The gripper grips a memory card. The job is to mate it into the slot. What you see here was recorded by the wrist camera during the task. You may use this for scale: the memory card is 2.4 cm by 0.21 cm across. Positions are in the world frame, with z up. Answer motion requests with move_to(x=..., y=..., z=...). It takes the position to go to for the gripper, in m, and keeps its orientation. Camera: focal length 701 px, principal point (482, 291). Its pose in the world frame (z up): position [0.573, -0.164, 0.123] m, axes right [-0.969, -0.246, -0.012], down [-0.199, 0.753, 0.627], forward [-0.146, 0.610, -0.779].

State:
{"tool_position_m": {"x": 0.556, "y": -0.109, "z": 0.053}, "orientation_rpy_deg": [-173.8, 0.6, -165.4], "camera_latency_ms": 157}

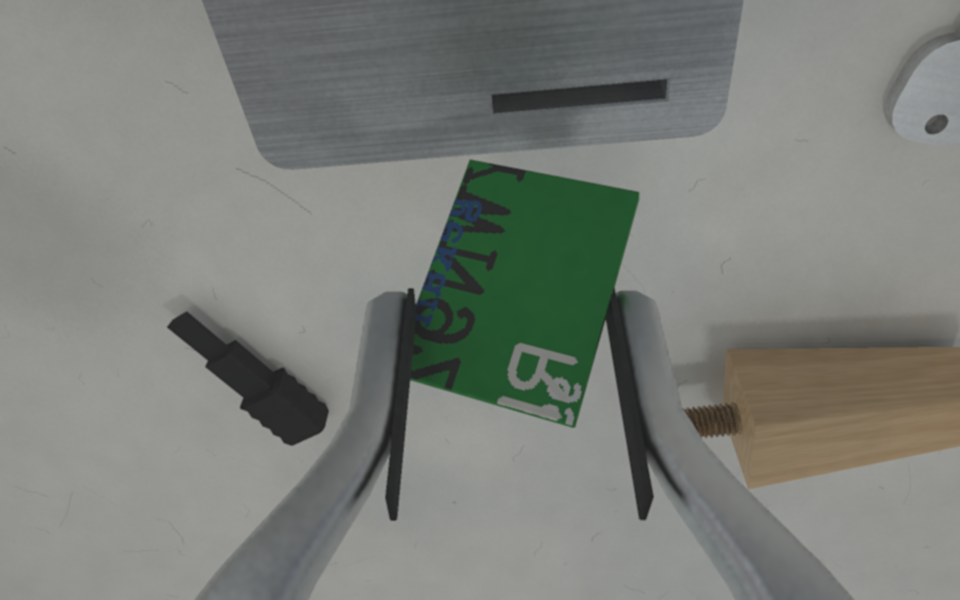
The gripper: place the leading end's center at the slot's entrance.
move_to(x=0.554, y=-0.117, z=0.042)
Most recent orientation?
[-173.8, 0.6, -165.4]
